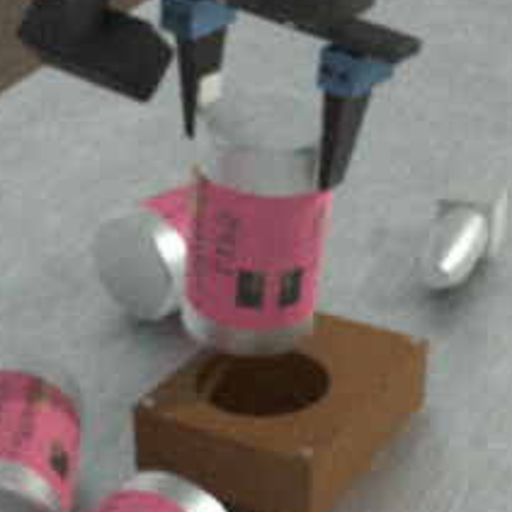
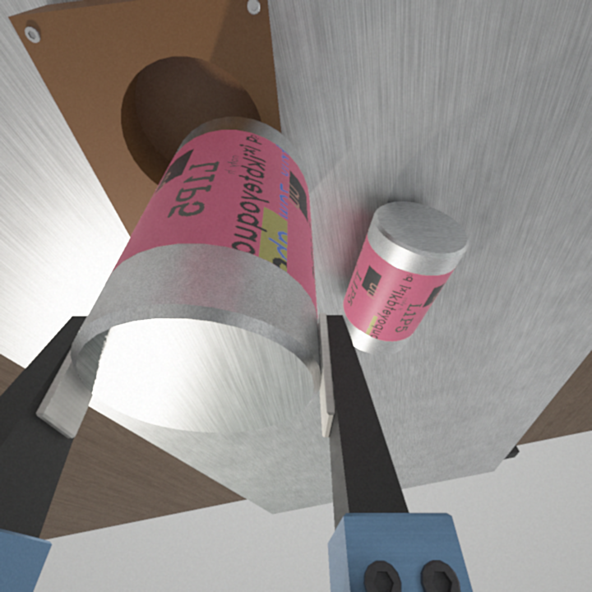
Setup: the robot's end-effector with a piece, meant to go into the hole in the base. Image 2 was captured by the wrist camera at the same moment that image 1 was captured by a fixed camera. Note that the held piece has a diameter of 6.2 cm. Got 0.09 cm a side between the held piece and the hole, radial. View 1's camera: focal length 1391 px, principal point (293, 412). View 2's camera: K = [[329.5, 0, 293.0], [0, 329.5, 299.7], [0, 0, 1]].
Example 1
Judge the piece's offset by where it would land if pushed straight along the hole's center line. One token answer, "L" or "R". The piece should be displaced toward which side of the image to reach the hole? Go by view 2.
L
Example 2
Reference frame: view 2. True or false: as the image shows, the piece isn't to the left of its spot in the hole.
True
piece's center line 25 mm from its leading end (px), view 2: (236, 216)
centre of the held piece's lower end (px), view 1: (246, 322)
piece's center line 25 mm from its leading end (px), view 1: (251, 277)
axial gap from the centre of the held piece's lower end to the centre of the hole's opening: 17.6 mm
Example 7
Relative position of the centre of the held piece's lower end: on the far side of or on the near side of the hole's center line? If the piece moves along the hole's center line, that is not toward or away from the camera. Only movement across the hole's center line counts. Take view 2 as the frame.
far side
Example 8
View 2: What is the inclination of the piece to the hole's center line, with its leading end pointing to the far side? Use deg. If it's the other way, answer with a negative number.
-2
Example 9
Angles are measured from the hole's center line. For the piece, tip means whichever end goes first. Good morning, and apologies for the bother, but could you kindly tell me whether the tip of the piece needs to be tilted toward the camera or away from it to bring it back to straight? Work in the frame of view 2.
Away
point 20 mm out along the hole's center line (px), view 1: (262, 343)
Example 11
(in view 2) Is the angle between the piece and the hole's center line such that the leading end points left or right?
right
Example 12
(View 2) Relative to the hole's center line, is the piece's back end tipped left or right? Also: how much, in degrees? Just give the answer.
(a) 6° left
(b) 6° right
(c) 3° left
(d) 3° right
a
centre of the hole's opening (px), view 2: (195, 139)
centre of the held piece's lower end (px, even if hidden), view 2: (242, 186)
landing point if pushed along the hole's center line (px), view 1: (247, 354)
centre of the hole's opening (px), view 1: (262, 380)
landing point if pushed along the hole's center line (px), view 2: (241, 169)
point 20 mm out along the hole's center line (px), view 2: (192, 158)
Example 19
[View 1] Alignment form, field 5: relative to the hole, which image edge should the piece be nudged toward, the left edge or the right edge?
Right edge
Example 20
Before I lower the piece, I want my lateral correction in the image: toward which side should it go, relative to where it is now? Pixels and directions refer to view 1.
The right.
